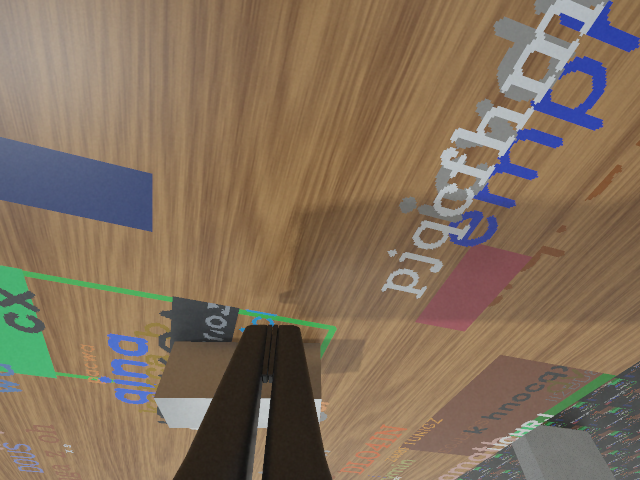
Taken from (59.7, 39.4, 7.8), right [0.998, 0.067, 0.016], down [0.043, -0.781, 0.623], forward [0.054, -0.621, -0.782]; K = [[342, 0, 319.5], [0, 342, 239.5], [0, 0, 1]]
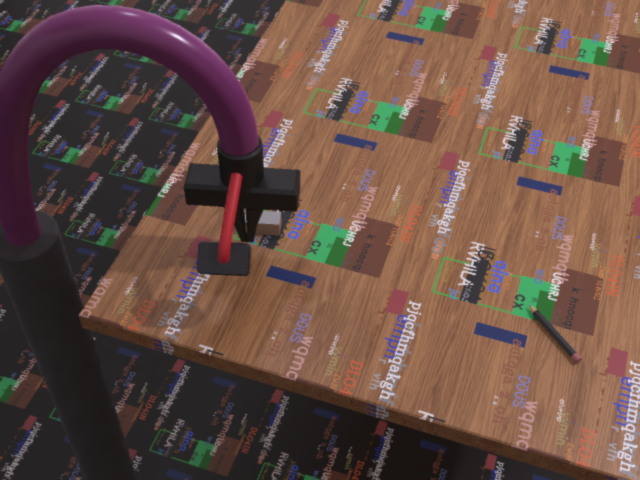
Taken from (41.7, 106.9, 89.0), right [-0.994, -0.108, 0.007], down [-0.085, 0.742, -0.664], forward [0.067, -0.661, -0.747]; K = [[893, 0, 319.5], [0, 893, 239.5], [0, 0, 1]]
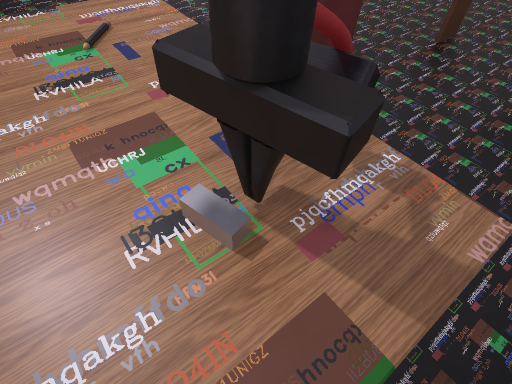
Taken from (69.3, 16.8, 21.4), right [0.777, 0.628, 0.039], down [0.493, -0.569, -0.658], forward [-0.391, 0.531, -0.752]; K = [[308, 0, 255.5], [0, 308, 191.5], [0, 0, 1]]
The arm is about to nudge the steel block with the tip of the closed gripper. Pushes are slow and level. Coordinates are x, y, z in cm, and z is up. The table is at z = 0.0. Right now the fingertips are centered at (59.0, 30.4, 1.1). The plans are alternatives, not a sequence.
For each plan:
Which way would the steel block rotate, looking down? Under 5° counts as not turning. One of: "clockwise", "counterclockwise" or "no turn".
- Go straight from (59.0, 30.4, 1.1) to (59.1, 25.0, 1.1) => clockwise
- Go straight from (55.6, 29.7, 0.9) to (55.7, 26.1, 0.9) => counterclockwise
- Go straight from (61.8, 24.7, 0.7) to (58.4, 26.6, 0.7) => counterclockwise
